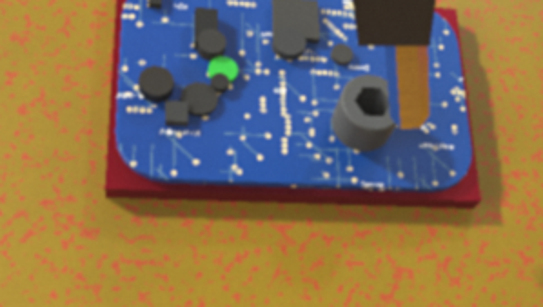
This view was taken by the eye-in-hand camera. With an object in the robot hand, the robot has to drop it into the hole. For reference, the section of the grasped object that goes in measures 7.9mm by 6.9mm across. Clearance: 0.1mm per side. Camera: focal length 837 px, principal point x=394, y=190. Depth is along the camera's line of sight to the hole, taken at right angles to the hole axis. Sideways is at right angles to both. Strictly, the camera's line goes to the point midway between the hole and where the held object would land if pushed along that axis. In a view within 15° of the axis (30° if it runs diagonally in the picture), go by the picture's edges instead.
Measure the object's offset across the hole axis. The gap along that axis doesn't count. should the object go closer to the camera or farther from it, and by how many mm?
farther from the camera, 7 mm
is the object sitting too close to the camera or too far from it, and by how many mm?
too close to the camera, 7 mm
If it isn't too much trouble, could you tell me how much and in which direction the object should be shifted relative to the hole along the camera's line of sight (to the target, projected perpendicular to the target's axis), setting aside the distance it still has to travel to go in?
7 mm away from the camera
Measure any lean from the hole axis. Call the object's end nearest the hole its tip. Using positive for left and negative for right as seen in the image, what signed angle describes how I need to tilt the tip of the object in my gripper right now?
23°
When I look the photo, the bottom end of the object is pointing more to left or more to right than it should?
right
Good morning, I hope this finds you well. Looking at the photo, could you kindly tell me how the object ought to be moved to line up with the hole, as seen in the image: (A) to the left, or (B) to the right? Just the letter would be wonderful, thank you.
A
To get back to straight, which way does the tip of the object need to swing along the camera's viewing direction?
Away from the camera
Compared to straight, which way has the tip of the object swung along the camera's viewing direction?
Toward the camera
